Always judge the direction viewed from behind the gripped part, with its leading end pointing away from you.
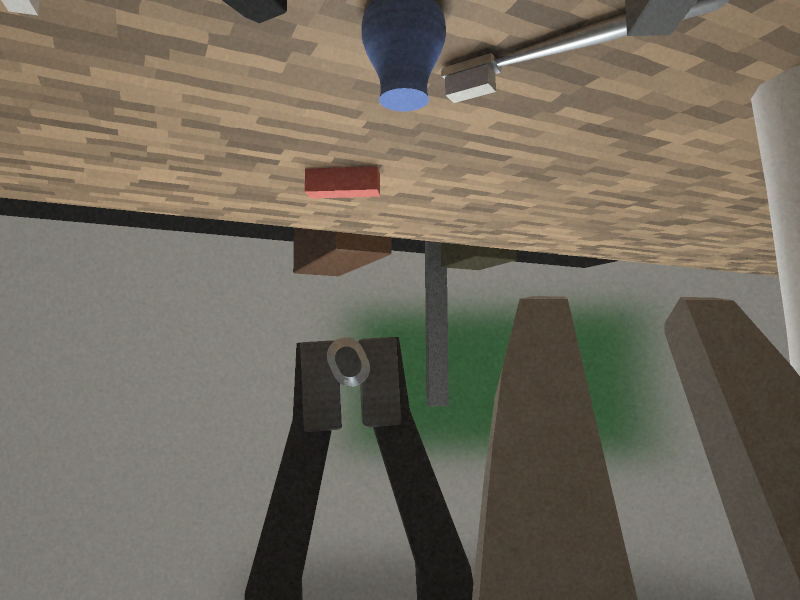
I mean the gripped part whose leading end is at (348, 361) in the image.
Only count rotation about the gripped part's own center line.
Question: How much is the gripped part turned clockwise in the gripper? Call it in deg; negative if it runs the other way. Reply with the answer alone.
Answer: 22
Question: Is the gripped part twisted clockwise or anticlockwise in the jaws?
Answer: Clockwise
